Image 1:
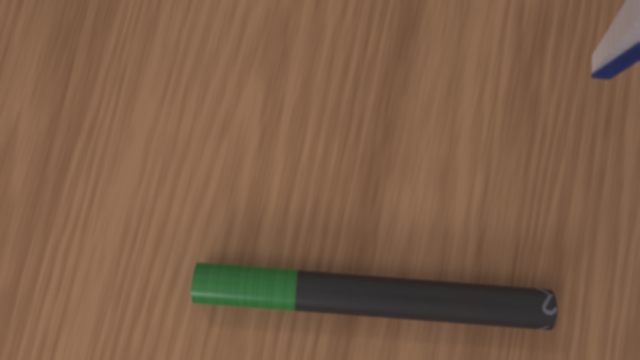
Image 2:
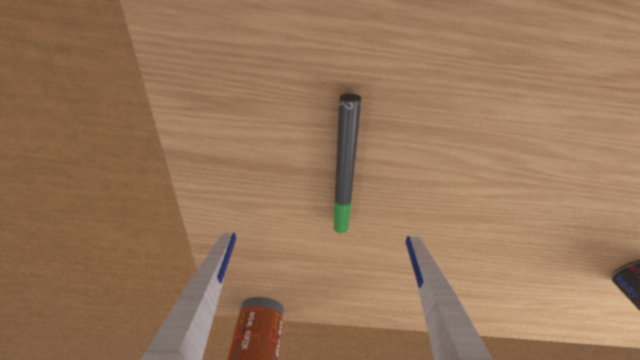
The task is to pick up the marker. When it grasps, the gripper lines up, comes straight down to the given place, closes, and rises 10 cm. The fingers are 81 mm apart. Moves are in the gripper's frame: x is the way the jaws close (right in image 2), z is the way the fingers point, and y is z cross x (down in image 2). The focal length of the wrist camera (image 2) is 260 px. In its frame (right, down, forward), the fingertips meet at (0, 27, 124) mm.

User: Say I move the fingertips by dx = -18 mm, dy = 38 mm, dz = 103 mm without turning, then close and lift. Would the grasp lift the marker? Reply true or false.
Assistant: false

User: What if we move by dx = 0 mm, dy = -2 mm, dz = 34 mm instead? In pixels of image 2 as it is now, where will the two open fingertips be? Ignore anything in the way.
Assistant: (251, 186) and (392, 189)

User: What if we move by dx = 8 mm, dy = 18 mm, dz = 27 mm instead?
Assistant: (267, 219) and (401, 222)

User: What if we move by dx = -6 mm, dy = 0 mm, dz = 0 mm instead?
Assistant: (223, 234) and (393, 238)

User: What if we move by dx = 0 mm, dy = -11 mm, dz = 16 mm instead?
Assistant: (240, 196) and (402, 199)
